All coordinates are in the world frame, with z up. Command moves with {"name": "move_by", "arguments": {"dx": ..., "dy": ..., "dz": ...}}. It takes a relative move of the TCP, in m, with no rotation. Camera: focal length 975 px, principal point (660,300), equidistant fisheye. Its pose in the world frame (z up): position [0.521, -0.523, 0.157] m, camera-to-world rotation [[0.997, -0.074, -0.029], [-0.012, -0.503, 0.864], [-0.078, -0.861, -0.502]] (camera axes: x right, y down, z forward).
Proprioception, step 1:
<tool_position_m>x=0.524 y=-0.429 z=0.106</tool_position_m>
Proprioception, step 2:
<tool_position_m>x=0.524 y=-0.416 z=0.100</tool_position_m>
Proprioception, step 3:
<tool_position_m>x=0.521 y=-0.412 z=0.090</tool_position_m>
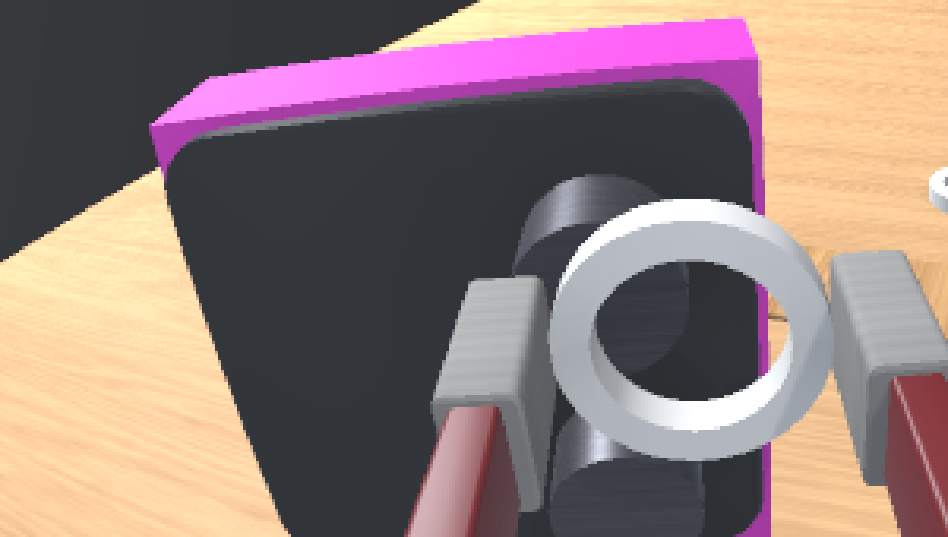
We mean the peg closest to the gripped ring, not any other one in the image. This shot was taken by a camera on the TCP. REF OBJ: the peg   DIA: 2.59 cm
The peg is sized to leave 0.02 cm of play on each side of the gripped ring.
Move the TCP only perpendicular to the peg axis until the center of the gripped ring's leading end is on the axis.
{"name": "move_by", "arguments": {"dx": -0.013, "dy": 0.000, "dz": 0.000}}
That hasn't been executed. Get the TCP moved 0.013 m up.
{"name": "move_by", "arguments": {"dx": 0.000, "dy": 0.000, "dz": 0.013}}
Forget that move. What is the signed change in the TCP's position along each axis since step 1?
x=-0.003 y=0.017 z=-0.016
